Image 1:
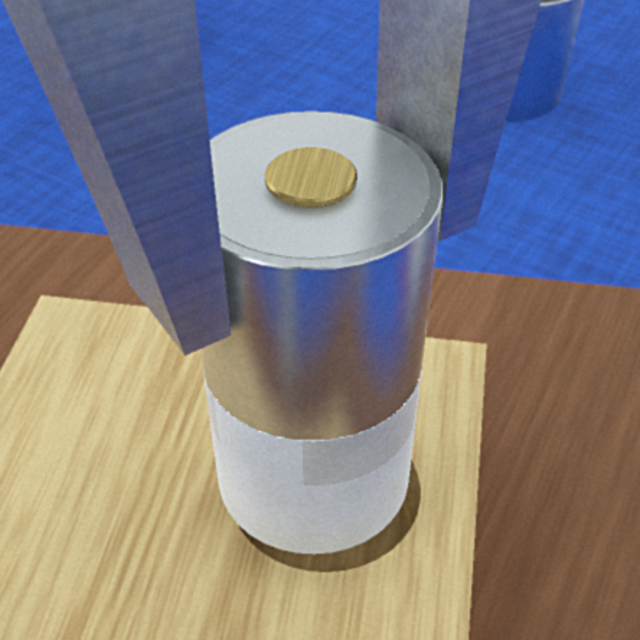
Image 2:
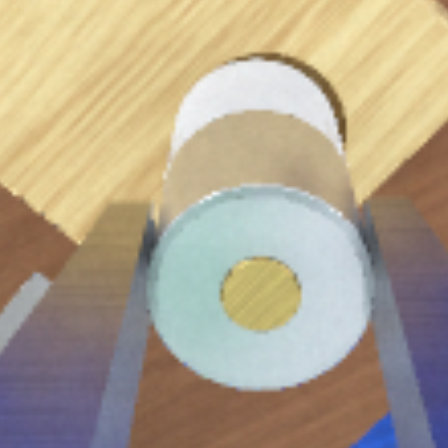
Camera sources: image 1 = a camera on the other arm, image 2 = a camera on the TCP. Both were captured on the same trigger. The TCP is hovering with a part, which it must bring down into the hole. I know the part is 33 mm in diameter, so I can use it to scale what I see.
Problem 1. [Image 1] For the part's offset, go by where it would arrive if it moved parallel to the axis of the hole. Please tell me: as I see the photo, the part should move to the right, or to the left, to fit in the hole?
To the right

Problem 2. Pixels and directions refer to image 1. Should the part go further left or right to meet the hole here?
right
